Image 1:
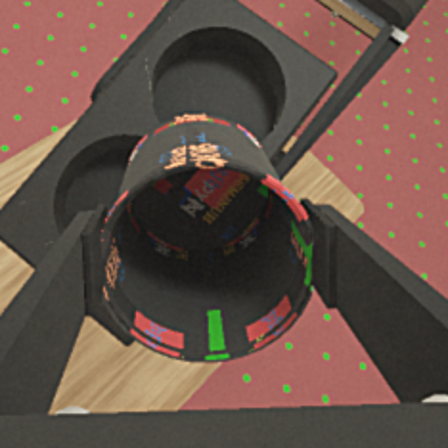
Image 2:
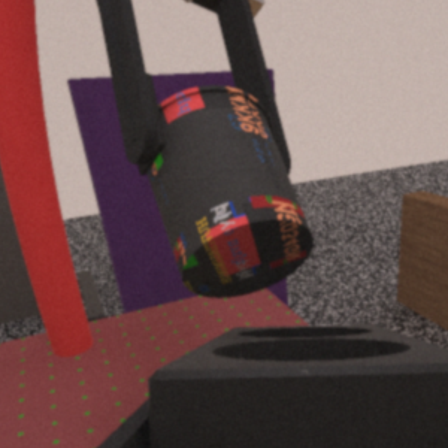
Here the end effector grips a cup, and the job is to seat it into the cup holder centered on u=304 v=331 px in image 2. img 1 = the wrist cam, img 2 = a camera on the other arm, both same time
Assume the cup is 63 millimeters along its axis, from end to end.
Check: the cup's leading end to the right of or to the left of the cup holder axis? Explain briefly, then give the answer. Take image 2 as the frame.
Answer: Leading end at (249, 263), cup holder at (304, 331)
Gap along the axis ≈ 29.1 mm
Pushed straight in, it lands at (251, 336)
Its miss has a component of 52.6 px left
Scale that way ≈ 2.4 px/mm
Offset = 52.6 / 2.4 = 21.9 mm
Answer: left
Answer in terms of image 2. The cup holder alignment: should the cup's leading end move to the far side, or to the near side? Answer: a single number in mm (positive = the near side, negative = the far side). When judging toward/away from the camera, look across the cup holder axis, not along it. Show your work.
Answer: Leading end at (249, 263), cup holder at (304, 331)
Gap along the axis ≈ 29.1 mm
Pushed straight in, it lands at (251, 336)
Its miss has a component of 3.7 px to the near side
Scale that way ≈ 0.19 px/mm
Offset = 3.7 / 0.19 = 19.5 mm
Answer: -19.5
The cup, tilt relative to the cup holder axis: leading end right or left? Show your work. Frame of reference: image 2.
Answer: Leading end at (249, 263)
50 mm back along its center line: (214, 166)
If it were straight, that would be at (246, 134)
The difference has a component of 37.2 px left
At about 2.45 px/mm, that's 37.2 / 2.45 = 15.2 mm
Its back end leans asin(15.2 / 50) = 18° that way, so its leading end points right
Answer: right
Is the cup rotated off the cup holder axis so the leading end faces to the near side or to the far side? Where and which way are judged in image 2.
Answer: near side
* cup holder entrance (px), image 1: (125, 203)
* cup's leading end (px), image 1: (198, 185)
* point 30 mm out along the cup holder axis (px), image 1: (118, 191)
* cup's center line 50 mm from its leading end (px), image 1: (204, 245)
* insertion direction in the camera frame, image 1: [-0.01, 0.24, 0.97]
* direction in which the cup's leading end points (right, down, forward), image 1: [-0.01, -0.28, 0.96]
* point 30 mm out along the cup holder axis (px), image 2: (303, 263)
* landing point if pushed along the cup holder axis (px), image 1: (195, 197)
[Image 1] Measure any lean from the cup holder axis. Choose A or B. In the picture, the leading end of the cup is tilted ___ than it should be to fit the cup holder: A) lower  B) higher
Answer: B
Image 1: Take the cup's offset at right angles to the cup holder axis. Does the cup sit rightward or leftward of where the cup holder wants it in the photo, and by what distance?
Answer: Rightward, 29.2 mm
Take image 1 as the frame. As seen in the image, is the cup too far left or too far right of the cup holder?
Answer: Too far right
